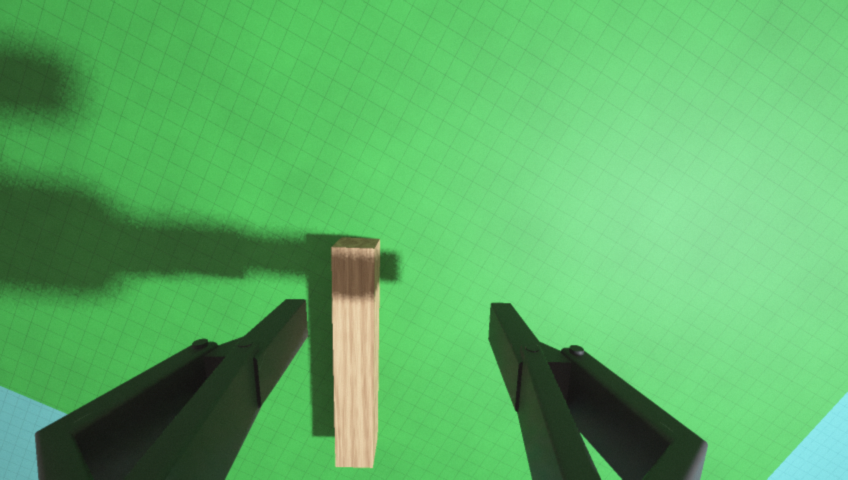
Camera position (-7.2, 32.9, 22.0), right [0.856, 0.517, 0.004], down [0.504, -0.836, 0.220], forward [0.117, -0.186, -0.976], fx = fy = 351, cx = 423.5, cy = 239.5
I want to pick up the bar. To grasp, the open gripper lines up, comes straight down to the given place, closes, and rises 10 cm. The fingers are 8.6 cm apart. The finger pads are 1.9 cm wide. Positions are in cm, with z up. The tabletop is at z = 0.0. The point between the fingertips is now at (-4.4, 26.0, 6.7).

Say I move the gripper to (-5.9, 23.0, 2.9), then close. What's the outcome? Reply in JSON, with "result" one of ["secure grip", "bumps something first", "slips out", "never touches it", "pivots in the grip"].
{"result": "never touches it"}

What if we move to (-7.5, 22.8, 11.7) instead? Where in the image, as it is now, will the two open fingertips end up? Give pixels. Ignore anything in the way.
(132, 413) and (387, 417)

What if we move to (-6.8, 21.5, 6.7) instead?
(220, 367) and (397, 370)
